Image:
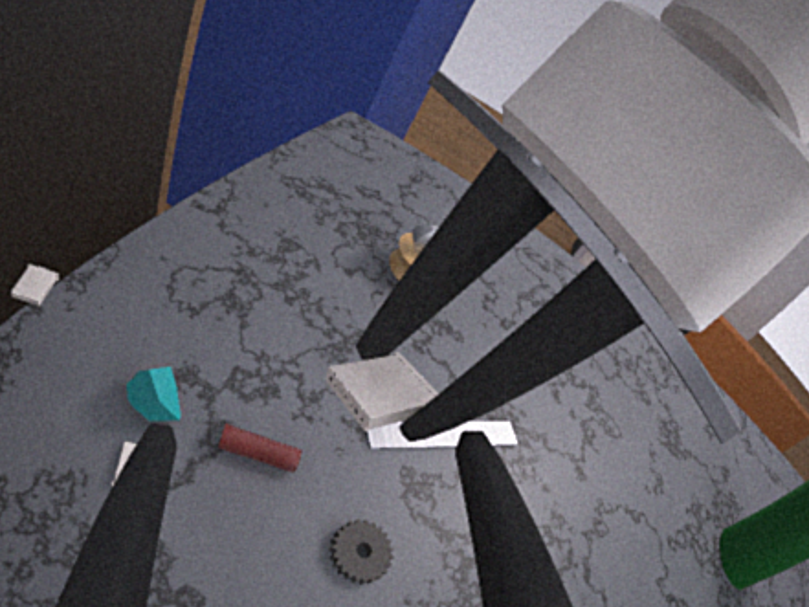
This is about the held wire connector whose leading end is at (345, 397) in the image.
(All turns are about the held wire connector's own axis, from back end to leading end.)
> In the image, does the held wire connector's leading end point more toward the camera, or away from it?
toward
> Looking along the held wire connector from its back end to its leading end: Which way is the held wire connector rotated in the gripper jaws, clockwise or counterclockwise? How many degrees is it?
clockwise, 17.5°
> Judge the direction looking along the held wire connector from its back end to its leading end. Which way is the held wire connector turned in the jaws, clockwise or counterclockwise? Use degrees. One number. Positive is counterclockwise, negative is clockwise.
-17.5
